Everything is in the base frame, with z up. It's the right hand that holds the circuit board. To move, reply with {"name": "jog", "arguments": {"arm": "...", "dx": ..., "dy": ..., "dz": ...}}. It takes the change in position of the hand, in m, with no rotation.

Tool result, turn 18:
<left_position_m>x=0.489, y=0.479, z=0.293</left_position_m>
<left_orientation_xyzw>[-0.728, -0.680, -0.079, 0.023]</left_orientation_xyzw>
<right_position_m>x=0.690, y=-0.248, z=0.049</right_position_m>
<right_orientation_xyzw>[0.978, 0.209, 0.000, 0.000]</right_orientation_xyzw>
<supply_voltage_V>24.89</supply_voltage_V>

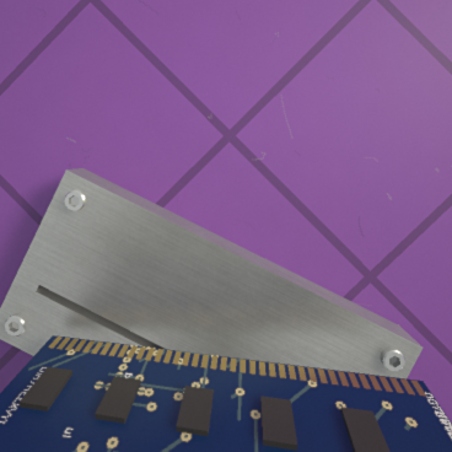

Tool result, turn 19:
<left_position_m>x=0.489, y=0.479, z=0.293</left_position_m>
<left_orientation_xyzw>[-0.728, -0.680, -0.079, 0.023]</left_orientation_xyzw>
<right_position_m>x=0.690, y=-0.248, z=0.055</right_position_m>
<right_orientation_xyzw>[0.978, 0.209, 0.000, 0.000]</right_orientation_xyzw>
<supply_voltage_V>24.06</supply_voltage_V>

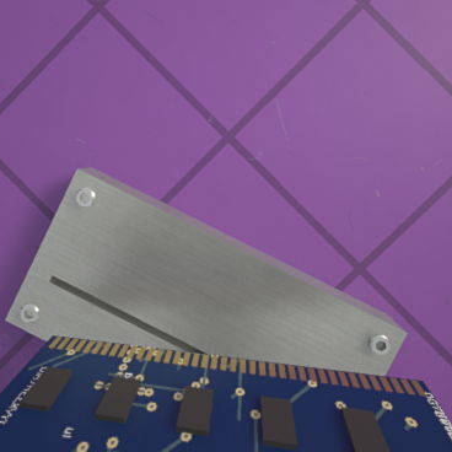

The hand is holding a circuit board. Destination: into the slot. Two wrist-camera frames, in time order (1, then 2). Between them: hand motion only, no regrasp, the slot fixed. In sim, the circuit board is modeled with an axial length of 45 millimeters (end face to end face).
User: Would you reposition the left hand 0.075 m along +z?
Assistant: {"name": "jog", "arguments": {"arm": "left", "dx": 0.000, "dy": 0.000, "dz": 0.075}}
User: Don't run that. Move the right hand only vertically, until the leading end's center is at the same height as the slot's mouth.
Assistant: {"name": "jog", "arguments": {"arm": "right", "dx": 0.000, "dy": 0.000, "dz": -0.013}}
